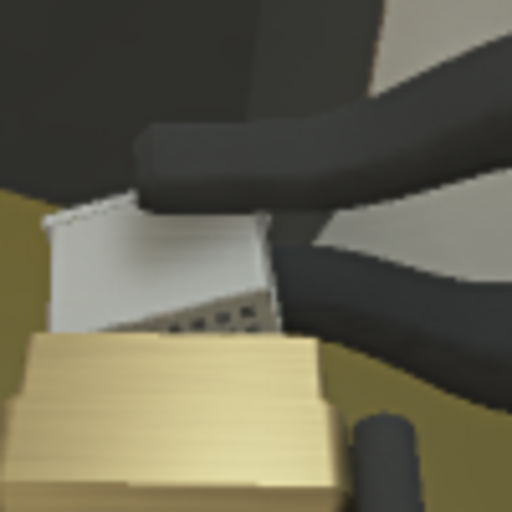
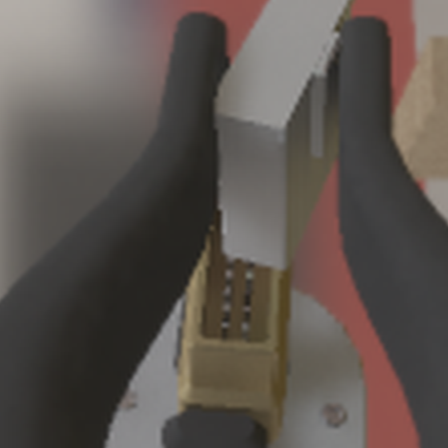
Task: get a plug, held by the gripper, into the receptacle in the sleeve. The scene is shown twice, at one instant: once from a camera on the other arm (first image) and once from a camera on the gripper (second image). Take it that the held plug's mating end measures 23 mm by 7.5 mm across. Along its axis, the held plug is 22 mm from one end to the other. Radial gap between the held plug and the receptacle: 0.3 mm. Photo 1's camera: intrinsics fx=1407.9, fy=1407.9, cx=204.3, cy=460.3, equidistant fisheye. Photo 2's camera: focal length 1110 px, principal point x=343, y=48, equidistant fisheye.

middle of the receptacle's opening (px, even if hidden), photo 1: x=174, y=380
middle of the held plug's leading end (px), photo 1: x=166, y=343
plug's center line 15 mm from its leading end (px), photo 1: x=160, y=255
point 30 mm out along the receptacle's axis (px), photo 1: x=181, y=214
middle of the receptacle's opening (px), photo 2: x=240, y=259
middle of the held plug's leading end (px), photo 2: x=288, y=191
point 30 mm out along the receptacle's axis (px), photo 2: x=248, y=95
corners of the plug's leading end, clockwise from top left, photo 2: x=290, y=119, x=348, y=133, x=287, y=272, x=222, y=255
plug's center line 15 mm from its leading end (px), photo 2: x=286, y=95
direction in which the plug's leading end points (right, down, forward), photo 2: [-0.02, 0.77, 0.64]
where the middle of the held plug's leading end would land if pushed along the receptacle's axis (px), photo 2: x=282, y=255
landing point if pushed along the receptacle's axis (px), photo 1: x=162, y=424
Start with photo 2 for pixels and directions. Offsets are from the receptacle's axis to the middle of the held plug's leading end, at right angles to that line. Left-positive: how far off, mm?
-5 mm
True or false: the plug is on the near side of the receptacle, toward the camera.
False
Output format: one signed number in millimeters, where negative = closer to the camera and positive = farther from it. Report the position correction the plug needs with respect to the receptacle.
-1
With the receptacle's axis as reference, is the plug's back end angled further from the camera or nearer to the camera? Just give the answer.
further
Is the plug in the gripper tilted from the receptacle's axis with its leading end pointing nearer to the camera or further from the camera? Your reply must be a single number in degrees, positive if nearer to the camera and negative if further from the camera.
5
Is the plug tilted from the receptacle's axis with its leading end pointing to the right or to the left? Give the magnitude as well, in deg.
4° right
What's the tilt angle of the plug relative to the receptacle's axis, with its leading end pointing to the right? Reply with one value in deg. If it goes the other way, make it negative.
4
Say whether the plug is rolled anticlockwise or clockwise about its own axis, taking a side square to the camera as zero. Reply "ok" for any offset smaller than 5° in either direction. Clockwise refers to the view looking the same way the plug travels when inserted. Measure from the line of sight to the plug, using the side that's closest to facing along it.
clockwise
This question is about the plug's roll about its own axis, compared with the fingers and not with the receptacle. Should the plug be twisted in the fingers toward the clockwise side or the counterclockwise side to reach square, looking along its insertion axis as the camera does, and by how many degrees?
the counterclockwise side, 16 degrees
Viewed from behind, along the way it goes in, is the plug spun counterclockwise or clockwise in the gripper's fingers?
clockwise
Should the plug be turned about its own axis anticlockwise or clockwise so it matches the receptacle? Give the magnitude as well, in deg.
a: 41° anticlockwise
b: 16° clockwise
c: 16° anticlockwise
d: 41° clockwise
c
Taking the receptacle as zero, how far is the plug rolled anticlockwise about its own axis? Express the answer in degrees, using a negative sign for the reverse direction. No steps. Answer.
-16
